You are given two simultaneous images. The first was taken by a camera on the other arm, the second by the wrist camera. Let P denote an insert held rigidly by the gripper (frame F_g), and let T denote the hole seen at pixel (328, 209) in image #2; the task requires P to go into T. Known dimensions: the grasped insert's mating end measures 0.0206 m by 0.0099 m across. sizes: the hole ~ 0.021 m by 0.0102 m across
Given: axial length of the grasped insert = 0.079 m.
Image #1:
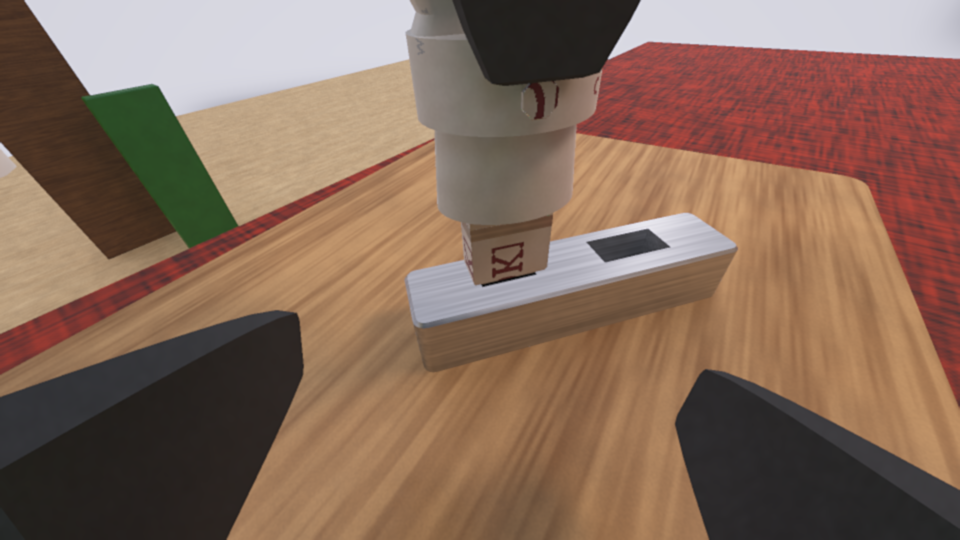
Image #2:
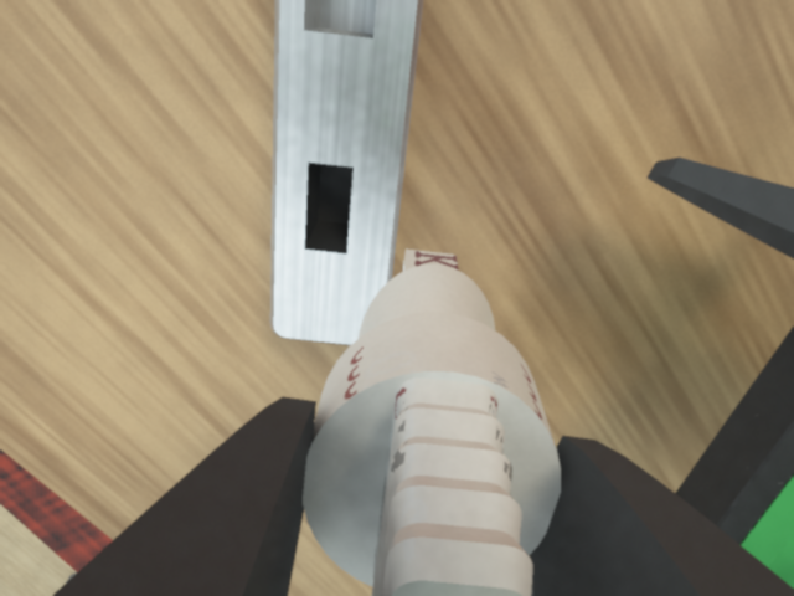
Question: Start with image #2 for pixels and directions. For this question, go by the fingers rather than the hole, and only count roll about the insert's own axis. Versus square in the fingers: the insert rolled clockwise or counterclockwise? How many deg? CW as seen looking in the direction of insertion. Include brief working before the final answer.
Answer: Across its tip, its midline runs from x=401, y=294 to x=446, y=299
Square in the fingers, that would run from x=401, y=293 to x=446, y=300
So it's rolled about 2° counterclockwise
Answer: Counterclockwise, 2 degrees

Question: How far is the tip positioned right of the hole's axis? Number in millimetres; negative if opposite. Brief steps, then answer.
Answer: Tip at x=423, y=296, hole at x=328, y=209
Gap along the axis ≈ 23.2 mm
Pushed straight in, it lands at x=422, y=254
Its miss has a component of 100.8 px right
Scale that way ≈ 4.26 px/mm
Offset = 100.8 / 4.26 = 23.7 mm
Answer: 23.7

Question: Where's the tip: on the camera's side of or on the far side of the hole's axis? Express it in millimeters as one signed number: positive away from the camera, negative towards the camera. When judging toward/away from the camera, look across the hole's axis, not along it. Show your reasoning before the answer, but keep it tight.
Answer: Image #2: tip at x=423, y=296, hole at x=328, y=209
Image #1: tip at x=504, y=266, hole at x=505, y=272
Let g be the gap along the axis, d the offset away from image #2's camera, and s the offset to the right in image #2
s ≈ 23.7 mm
In image #2 it looks 8.0 mm out along the axis: 0.33 g + 0.91 d - 0.24 s = 8.0
In image #1 it looks 1.5 mm out along the axis: 0.76 g - 0.18 d - 0.63 s = 1.5
Solving: g = 23.2 mm, d = 6.6 mm
Answer: 6.6
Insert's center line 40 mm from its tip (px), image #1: x=506, y=115
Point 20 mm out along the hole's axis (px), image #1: x=505, y=227
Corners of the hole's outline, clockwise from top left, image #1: x=474, y=269, x=526, y=258, x=536, y=274, x=482, y=287
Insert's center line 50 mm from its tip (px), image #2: x=428, y=467
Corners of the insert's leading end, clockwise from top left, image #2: x=406, y=249, x=453, y=254, x=440, y=340, x=395, y=336
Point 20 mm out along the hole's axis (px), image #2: x=315, y=239
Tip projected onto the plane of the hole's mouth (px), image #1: x=504, y=322

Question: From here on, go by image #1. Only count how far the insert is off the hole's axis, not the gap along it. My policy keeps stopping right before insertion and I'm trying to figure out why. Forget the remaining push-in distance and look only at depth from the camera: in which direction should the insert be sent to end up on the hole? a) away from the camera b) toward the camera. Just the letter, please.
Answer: a
